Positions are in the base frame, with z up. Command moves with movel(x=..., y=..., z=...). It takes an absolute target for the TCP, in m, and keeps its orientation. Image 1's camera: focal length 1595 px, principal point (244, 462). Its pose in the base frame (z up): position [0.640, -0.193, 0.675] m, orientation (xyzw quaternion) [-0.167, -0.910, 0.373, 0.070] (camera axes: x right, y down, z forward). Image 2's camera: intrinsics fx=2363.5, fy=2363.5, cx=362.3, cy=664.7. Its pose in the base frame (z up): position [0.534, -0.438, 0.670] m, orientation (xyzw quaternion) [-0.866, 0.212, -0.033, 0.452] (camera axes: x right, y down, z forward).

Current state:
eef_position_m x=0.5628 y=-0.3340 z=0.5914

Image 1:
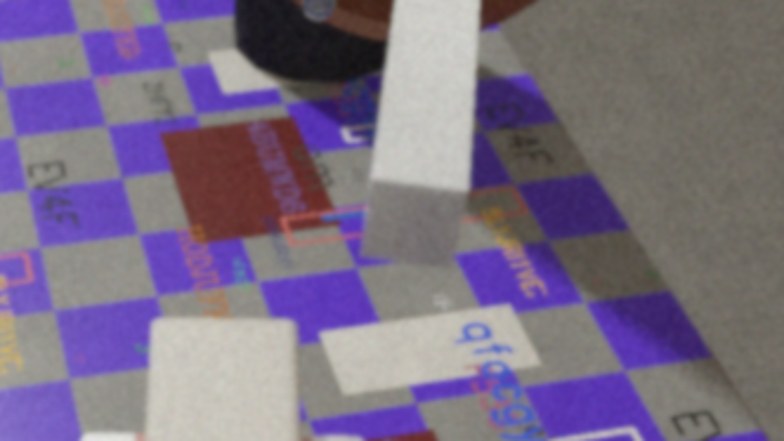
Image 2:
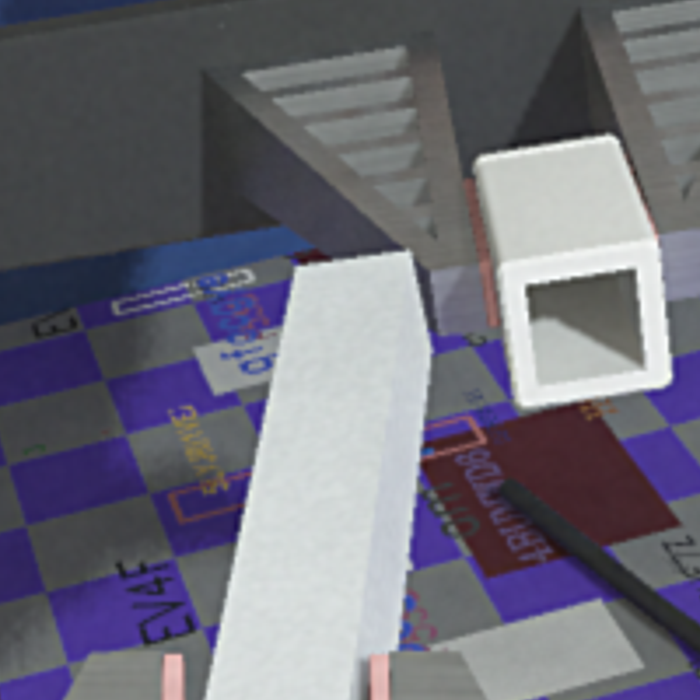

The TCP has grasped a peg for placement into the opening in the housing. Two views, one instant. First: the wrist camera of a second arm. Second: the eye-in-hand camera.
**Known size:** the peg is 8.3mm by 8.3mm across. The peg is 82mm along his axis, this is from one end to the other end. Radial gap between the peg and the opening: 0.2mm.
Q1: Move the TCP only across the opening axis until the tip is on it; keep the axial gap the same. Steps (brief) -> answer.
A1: Now at x=0.5628 y=-0.3340 z=0.5914
Move by x=0.0151 y=-0.0066 z=-0.0080
x: 0.5628 + 0.0151 = 0.5779
y: -0.3340 - 0.0066 = -0.3406
z: 0.5914 - 0.0080 = 0.5834
Answer: movel(x=0.5779, y=-0.3406, z=0.5834)
